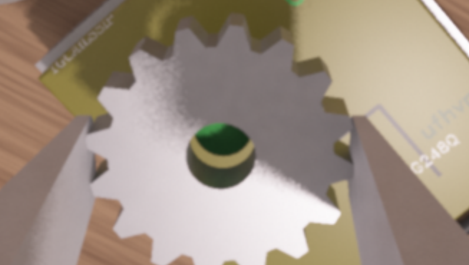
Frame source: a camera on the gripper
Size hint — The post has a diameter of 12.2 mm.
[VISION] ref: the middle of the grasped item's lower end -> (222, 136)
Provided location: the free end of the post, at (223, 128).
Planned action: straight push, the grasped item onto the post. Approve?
Yes. It's lined up and straight, so guide it straight on.
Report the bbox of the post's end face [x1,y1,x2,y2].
[193, 100, 252, 156]
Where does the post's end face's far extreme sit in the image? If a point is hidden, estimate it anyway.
(220, 156)
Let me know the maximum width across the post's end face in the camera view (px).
59 px
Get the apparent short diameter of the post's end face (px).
56 px
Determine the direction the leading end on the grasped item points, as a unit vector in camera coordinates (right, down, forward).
[0.00, -0.21, 0.98]
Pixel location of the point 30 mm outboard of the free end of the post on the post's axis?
(217, 186)
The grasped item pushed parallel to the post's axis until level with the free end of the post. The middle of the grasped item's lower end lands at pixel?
(223, 129)
